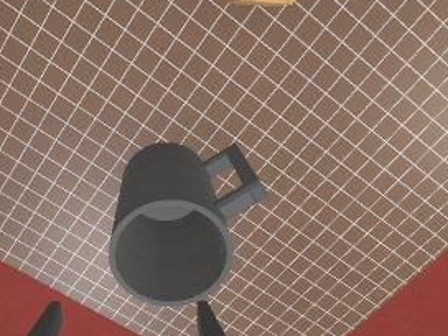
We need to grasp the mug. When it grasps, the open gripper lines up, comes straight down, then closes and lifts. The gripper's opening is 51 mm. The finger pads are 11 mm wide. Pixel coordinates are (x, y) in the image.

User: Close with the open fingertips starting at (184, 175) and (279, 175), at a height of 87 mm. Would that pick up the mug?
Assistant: No
